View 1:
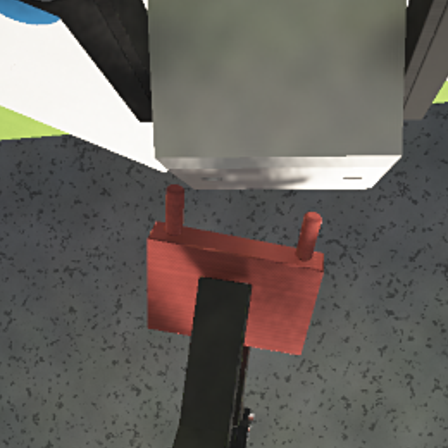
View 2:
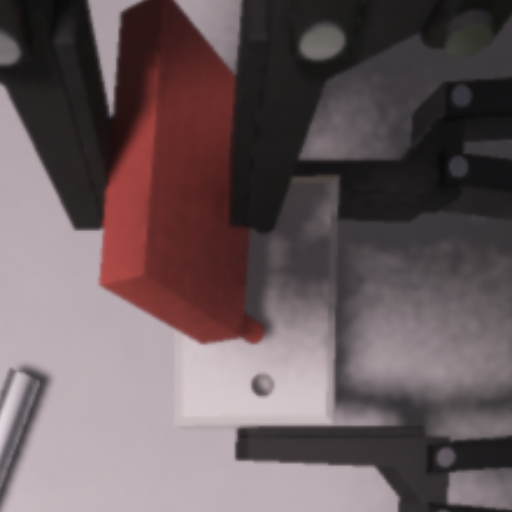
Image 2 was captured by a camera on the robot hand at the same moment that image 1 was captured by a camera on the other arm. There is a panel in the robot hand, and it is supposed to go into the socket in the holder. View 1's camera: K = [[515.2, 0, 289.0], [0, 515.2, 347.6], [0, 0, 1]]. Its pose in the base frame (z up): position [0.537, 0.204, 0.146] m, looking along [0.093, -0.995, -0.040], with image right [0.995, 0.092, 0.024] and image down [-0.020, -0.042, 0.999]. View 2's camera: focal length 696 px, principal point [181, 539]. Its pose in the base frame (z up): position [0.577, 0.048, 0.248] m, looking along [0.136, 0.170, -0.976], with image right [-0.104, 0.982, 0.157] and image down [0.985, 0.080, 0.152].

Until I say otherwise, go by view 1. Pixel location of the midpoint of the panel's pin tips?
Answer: [245, 201]

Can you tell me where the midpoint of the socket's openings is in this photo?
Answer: [282, 178]

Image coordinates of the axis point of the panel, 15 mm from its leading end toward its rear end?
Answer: [237, 255]

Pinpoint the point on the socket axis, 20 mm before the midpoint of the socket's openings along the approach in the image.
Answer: [282, 265]

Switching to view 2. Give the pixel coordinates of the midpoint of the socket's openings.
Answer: [263, 304]

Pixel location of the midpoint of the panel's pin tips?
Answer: [262, 254]

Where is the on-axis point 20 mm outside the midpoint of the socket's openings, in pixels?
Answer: [271, 282]

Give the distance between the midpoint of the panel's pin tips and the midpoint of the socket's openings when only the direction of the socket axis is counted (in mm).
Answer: 5.0

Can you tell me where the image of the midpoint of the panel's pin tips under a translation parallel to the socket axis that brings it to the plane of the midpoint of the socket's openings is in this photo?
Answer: [260, 260]

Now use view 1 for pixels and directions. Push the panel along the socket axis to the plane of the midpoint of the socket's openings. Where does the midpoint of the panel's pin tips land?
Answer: [244, 179]

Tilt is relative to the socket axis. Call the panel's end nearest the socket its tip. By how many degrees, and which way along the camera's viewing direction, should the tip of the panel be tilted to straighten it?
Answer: 33° away from the camera

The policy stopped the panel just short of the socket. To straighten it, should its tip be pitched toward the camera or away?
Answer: Its tip should be pitched away from the camera.

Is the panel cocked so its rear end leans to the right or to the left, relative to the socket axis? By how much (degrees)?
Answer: 9° left

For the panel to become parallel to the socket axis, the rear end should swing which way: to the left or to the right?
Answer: Right

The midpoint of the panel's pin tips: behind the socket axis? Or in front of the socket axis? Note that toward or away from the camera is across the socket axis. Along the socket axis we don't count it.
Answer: Behind

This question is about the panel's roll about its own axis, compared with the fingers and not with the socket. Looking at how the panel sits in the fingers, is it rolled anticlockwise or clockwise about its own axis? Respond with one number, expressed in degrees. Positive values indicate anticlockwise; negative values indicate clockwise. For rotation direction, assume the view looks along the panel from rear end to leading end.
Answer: -5

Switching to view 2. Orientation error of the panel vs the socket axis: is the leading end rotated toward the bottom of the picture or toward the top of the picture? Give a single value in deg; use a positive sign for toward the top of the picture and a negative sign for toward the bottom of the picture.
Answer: -11

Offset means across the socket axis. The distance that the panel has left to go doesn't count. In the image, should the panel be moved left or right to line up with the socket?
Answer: Right

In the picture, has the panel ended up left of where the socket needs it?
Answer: Yes
